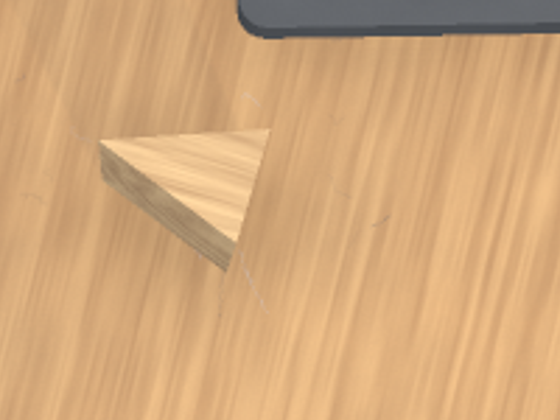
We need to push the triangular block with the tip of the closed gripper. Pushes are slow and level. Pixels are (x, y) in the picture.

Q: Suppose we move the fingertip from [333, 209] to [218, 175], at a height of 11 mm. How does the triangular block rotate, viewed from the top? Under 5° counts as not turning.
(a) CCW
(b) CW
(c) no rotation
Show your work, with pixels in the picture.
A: In the picture, it goes mostly left.
The center of mass is at [198, 190]. Projected to the push's height, it's at [196, 198].
The push's line passes above the center of mass.
Pushing left, above the center of mass, turns it counterclockwise.
Answer: a
